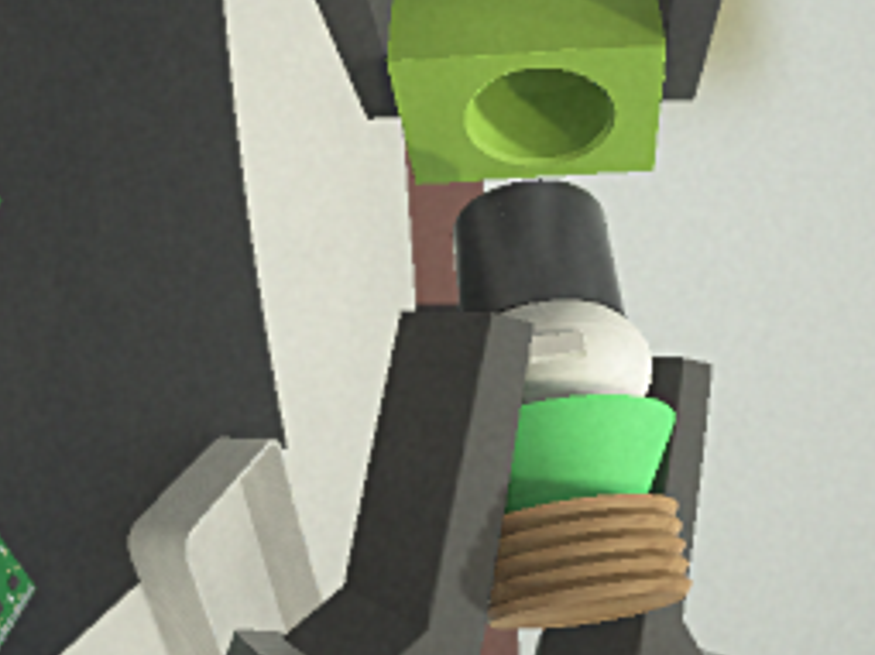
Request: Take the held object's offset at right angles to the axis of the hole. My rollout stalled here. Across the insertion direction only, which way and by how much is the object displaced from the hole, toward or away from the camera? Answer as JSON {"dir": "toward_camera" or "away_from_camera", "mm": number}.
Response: {"dir": "toward_camera", "mm": 2.1}
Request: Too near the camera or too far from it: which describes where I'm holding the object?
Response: Too near the camera.
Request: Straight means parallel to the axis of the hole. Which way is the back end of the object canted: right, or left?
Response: It's canted right.
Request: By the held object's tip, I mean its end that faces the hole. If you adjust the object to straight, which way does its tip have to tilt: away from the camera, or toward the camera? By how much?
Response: Away from the camera, 2 degrees
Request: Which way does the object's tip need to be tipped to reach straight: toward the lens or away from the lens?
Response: Away from the lens, by 2°.
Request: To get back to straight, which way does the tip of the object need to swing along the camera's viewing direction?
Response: Away from the camera
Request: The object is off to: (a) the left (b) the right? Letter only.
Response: a
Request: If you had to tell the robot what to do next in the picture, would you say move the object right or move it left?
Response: I'd say move it right.
